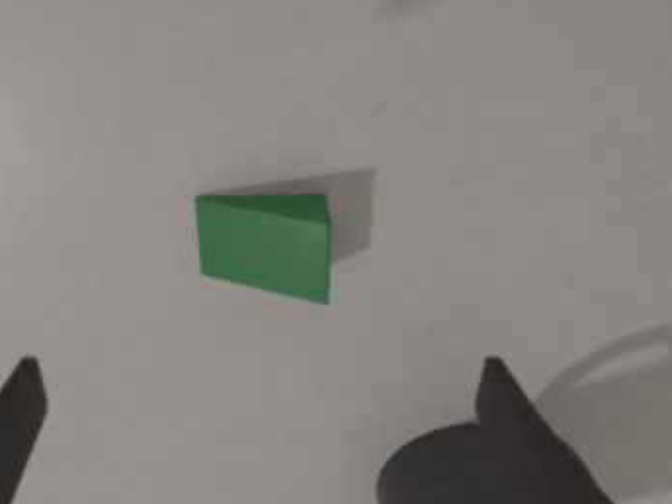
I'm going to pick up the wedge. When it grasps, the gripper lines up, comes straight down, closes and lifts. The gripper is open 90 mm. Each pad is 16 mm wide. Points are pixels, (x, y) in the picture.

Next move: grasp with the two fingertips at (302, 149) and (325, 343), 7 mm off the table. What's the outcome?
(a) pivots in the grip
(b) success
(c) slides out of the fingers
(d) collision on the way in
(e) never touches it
b
